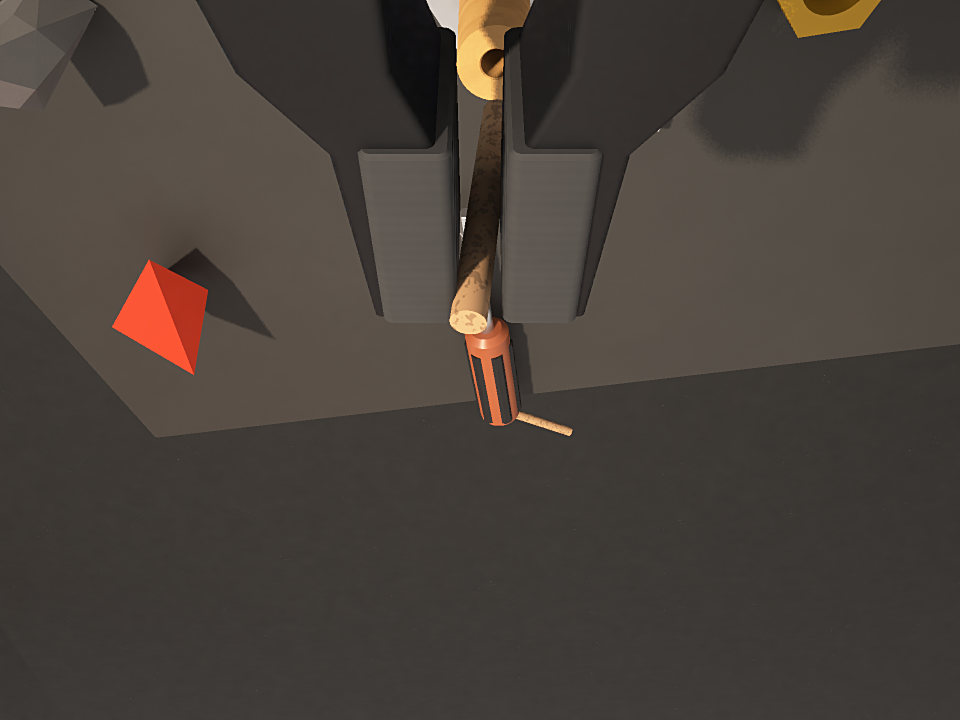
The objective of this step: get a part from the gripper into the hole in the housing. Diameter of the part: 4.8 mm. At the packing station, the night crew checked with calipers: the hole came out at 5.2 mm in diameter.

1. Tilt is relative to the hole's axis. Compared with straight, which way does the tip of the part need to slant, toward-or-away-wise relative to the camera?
Away from the camera
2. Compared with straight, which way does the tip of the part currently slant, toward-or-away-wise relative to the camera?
Toward the camera
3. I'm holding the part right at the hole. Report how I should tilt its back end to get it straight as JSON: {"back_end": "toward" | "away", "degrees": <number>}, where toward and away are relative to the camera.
{"back_end": "toward", "degrees": 5}
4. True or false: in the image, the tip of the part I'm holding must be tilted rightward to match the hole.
False
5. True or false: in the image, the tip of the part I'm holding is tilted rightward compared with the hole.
True
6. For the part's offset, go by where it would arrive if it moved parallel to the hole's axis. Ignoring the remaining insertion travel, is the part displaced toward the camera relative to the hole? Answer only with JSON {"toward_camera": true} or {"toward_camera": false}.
{"toward_camera": false}
